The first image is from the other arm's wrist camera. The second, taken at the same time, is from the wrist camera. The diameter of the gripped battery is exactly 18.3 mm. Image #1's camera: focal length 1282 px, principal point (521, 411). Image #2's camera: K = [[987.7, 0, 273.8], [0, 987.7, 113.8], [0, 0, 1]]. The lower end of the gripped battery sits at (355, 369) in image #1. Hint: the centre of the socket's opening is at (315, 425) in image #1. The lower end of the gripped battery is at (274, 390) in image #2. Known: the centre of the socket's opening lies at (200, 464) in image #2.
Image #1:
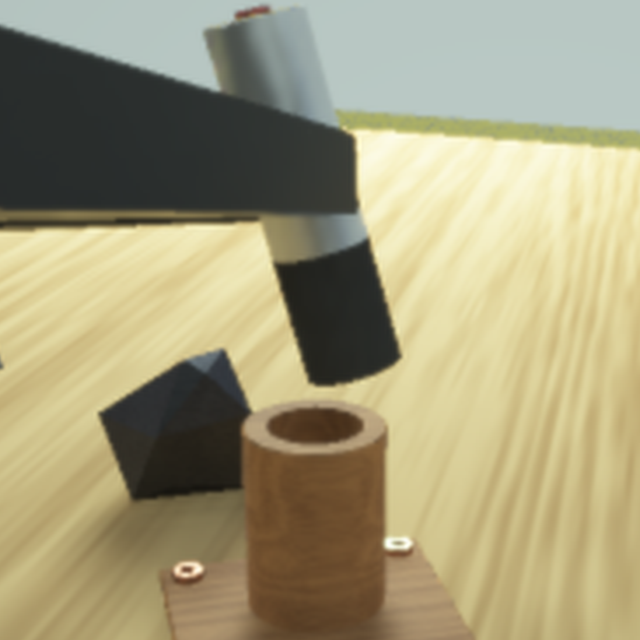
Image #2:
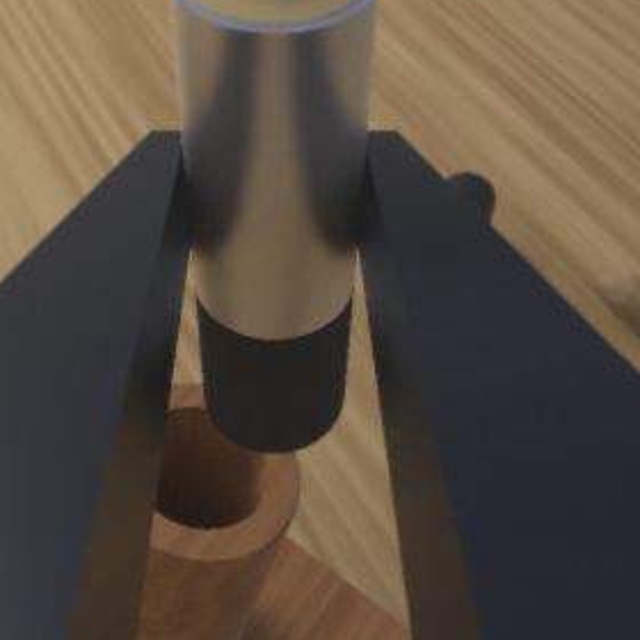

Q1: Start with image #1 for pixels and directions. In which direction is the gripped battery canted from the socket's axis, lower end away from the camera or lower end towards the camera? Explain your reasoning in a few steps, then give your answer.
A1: If it were straight, the gripped battery would be seen about 70° from end-on
It's seen about 75° from end-on
Its upper end leans 75 - 70 = 5° away from the camera, so its lower end points towards the camera
Answer: Towards
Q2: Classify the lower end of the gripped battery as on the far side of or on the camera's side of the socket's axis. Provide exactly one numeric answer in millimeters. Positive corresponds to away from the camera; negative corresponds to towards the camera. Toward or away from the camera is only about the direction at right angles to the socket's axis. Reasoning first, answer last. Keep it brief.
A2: Image #1: lower end at (355, 369), socket at (315, 425)
Image #2: lower end at (274, 390), socket at (200, 464)
Let g be the gap along the axis, d the offset away from image #1's camera, and s the offset to the right in image #1
s ≈ 7.6 mm
In image #1 it looks 10.3 mm out along the axis: 0.92 g + 0.39 d - 0.01 s = 10.3
In image #2 it looks 5.9 mm across the axis (right is positive): -0.85 d + 0.53 s = 5.9
Solving: g = 12.2 mm, d = -2.2 mm
Answer: -2.2
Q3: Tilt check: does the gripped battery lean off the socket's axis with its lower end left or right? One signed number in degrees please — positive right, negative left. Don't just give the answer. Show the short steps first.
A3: Lower end at (355, 369)
50 mm back along its center line: (278, 103)
If it were straight, that would be at (355, 97)
The difference has a component of 77.5 px left
At about 5.8 px/mm, that's 77.5 / 5.8 = 13.4 mm
Its upper end leans asin(13.4 / 50) = 16° that way, so its lower end points right
Answer: 16
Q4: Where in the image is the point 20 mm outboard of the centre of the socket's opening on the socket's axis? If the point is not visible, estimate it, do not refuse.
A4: (314, 325)
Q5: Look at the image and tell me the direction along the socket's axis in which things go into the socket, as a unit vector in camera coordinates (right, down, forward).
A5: [-0.05, 0.93, 0.37]
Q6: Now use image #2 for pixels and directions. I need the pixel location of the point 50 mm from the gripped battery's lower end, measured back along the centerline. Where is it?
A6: (274, 97)
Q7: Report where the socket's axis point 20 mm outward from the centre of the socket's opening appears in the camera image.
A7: (234, 364)
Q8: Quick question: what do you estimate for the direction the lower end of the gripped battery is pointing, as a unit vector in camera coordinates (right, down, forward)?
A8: [0.00, 0.75, 0.66]
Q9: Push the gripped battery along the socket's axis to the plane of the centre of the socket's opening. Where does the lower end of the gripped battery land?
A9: (252, 449)
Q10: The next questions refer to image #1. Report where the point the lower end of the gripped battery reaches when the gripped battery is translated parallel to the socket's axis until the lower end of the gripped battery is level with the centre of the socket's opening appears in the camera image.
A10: (355, 429)
